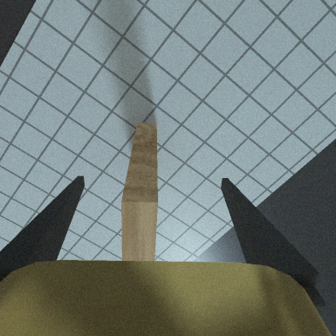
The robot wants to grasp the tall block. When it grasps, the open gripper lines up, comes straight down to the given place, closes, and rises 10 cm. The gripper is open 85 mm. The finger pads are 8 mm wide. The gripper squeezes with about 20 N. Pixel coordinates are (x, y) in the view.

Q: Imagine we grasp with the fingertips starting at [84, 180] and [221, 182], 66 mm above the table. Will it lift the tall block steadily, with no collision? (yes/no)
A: yes
